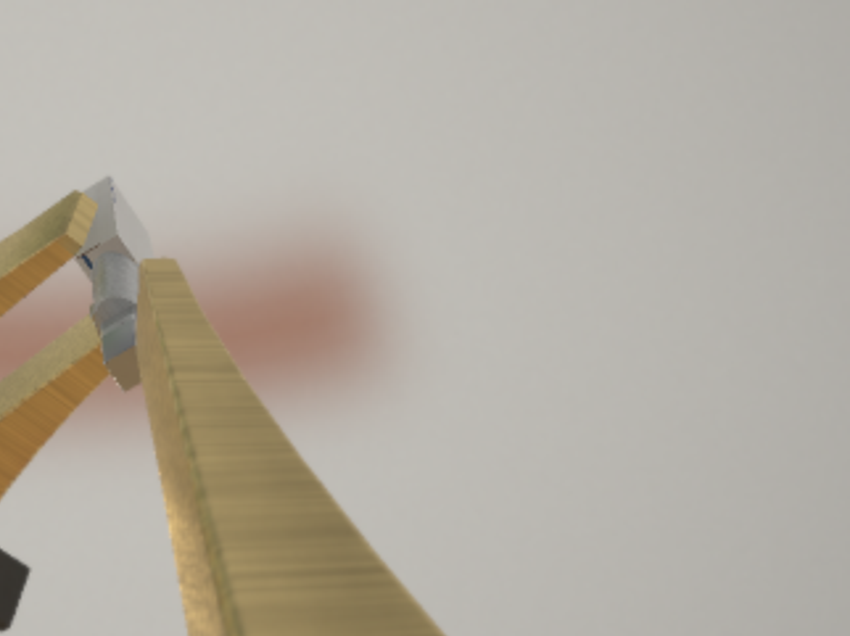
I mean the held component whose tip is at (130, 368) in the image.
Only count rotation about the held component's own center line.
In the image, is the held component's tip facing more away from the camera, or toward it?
Toward
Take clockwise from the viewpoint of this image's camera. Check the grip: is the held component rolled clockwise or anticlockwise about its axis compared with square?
Clockwise
